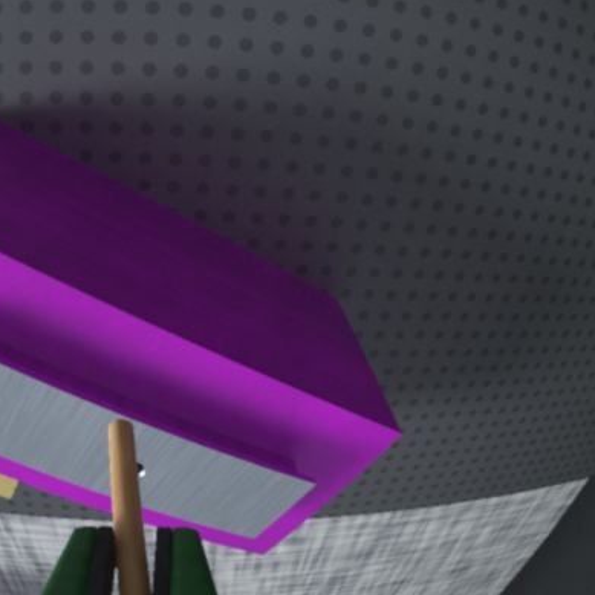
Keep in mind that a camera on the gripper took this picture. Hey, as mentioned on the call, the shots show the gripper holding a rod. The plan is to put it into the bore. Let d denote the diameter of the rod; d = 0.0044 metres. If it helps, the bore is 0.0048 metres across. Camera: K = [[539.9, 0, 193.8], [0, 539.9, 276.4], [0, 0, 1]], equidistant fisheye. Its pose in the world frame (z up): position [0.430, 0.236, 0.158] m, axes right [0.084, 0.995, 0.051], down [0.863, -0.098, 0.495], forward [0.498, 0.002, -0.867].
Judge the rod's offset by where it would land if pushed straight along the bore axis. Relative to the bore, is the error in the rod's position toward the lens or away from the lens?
Toward the lens
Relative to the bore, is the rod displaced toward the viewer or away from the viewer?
Toward the viewer
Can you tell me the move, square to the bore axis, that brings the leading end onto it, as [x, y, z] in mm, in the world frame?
[29.4, -3.0, 0.0]
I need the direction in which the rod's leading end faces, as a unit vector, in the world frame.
[0.00, -0.10, -0.99]
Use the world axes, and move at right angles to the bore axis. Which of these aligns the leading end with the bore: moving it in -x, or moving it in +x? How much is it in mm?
+x, 29.4 mm
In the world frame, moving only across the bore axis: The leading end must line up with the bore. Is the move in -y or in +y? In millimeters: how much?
-y, 3.0 mm
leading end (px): (121, 428)
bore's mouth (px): (133, 469)
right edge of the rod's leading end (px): (133, 428)
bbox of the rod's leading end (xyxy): [108, 419, 133, 436]
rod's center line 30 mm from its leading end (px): (133, 577)
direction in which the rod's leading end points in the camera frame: [-0.15, -0.48, 0.86]
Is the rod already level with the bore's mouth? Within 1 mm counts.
no
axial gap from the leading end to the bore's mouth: 15.1 mm
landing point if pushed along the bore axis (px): (125, 373)
